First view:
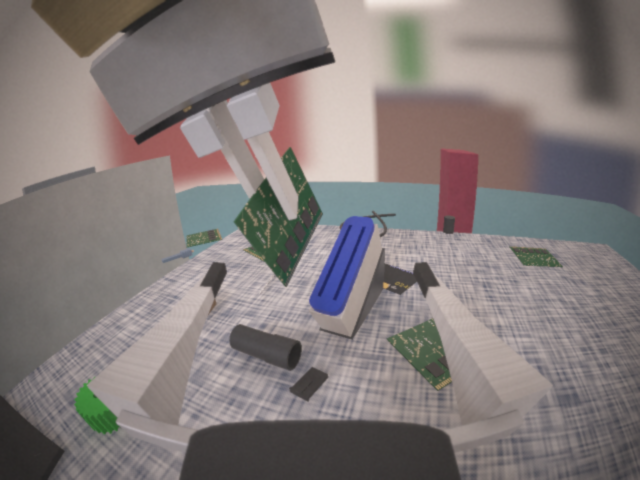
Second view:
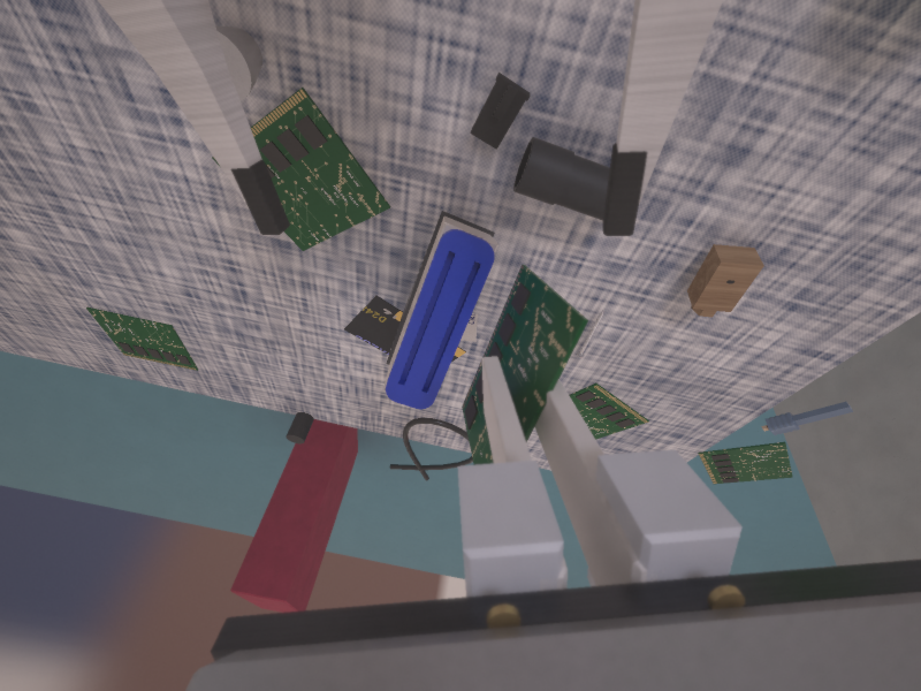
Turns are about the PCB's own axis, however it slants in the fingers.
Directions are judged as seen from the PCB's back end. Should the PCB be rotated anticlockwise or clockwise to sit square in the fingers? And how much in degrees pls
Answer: 24° anticlockwise
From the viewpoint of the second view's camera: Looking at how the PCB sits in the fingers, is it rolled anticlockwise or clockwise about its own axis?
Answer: Clockwise
